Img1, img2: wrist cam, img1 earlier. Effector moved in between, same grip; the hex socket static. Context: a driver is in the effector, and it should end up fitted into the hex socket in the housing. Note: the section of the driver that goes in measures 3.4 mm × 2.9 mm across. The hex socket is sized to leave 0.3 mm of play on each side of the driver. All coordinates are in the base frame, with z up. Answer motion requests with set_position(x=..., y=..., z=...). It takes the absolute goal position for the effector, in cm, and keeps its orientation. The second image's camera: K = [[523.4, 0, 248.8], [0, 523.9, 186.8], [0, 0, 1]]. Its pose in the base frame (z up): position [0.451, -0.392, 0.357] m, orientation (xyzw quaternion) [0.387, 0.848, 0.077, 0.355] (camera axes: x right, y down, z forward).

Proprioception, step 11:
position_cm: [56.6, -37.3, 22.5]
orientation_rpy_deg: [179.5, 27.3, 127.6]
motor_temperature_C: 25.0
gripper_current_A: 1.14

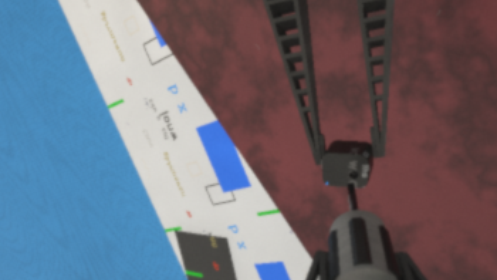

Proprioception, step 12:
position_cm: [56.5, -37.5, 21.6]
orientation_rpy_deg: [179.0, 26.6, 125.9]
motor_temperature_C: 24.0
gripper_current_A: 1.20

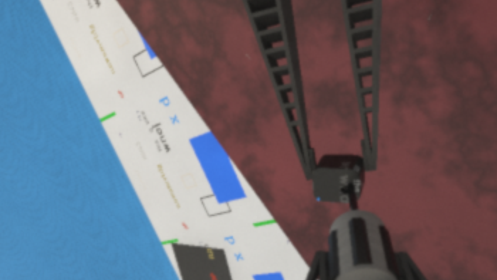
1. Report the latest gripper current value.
1.20 A

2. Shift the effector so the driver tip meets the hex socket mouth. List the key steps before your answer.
Now at [56.5, -37.5, 21.6]
Move by [0.3, 0.0, 0.0]
x: 56.5 + 0.3 = 56.8
y: -37.5 + 0.0 = -37.5
z: 21.6 + 0.0 = 21.6
=> set_position(x=56.8, y=-37.5, z=21.6)
